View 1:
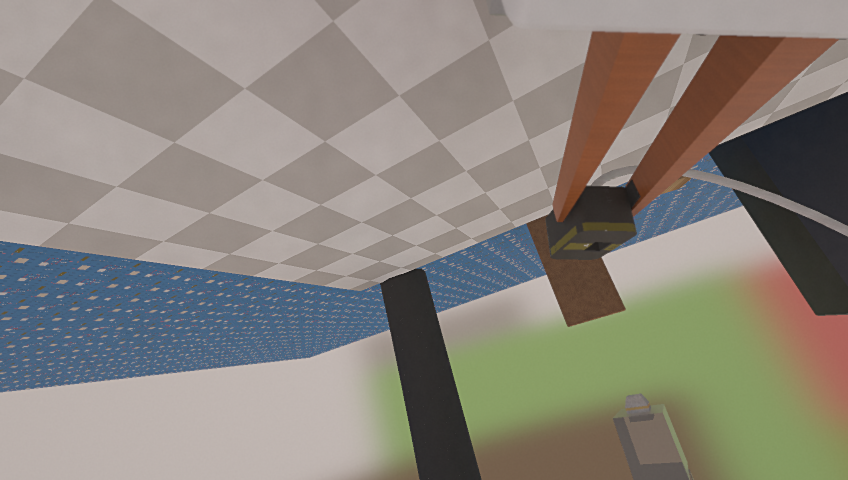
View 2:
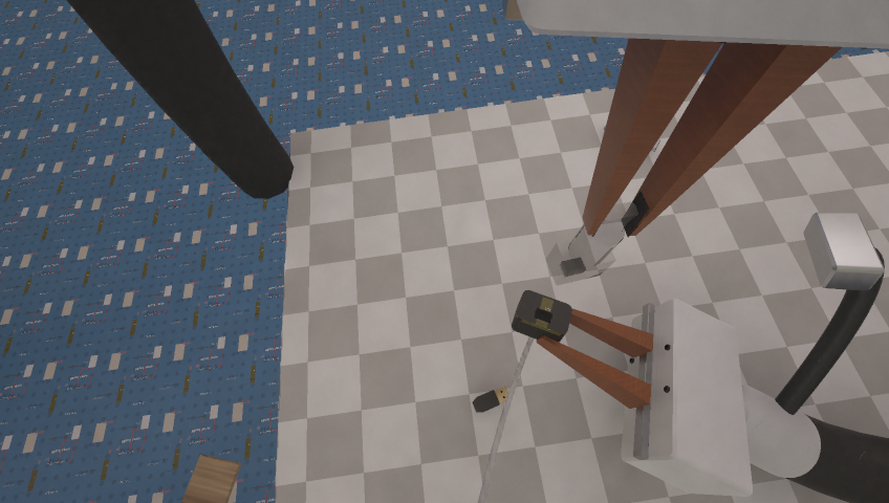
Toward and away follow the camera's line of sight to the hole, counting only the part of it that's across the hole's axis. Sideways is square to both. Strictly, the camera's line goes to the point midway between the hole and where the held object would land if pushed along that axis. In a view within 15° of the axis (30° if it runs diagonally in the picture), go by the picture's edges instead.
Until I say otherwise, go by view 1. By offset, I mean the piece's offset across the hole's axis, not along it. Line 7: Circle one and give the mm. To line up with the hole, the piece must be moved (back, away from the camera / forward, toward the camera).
Forward, toward the camera, 2.2 mm

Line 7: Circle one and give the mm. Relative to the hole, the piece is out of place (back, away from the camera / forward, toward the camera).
Back, away from the camera, 2.2 mm

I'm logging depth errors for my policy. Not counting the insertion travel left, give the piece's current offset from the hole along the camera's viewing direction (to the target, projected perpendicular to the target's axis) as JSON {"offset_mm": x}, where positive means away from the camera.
{"offset_mm": 2.2}

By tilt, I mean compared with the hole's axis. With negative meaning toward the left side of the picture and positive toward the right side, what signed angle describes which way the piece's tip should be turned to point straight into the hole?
+10°

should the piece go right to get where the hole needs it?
no

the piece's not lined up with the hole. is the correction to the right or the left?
to the left

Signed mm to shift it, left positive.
2.9 mm
